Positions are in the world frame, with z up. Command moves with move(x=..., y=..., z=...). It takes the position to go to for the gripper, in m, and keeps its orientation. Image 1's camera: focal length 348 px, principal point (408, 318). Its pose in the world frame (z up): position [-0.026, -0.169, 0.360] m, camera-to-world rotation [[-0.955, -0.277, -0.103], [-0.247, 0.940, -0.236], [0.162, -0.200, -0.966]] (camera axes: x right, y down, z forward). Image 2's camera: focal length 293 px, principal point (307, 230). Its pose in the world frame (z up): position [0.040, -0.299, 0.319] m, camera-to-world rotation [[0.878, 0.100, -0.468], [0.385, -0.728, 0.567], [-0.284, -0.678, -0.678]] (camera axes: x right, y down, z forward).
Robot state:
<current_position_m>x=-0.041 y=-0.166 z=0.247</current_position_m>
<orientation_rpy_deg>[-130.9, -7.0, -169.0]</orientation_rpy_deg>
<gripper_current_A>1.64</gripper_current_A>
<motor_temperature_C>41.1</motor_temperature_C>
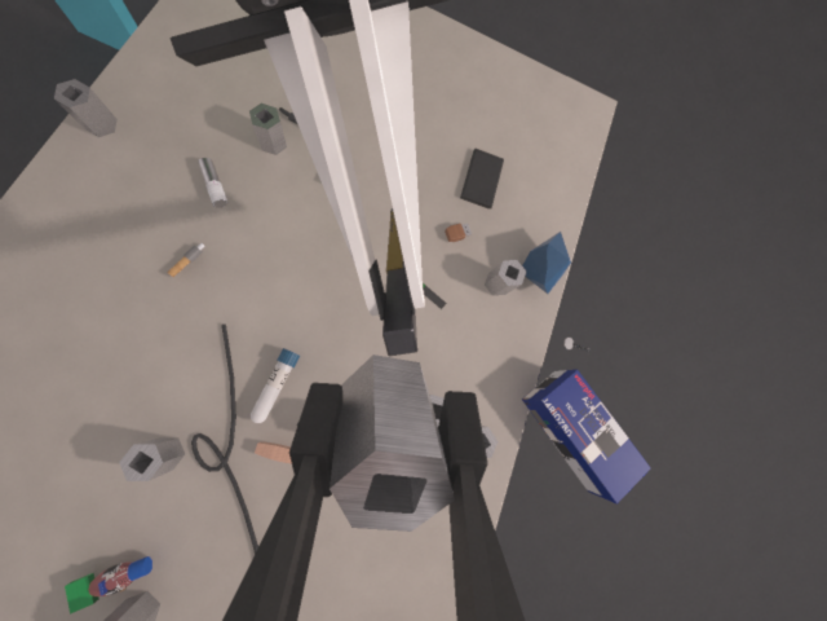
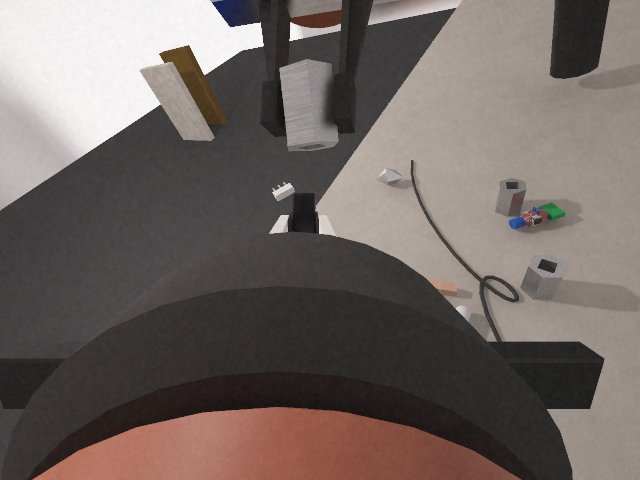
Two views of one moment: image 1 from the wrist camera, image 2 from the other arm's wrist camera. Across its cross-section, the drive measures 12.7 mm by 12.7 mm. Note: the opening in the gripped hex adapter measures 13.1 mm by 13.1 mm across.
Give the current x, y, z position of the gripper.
x=-0.041 y=-0.166 z=0.247
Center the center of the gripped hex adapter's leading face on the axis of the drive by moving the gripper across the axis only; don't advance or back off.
move(x=-0.045, y=-0.167, z=0.247)
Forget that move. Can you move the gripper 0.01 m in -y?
move(x=-0.041, y=-0.176, z=0.247)
